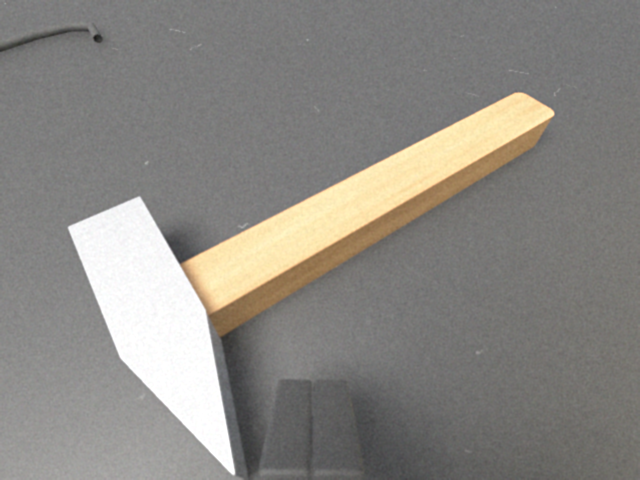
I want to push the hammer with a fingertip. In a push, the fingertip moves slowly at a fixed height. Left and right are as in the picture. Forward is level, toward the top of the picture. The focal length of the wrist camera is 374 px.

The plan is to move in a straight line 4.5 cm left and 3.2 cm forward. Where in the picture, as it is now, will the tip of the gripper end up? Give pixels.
[176, 298]

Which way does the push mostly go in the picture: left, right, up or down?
left

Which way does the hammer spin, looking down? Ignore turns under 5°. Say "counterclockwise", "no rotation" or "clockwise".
clockwise
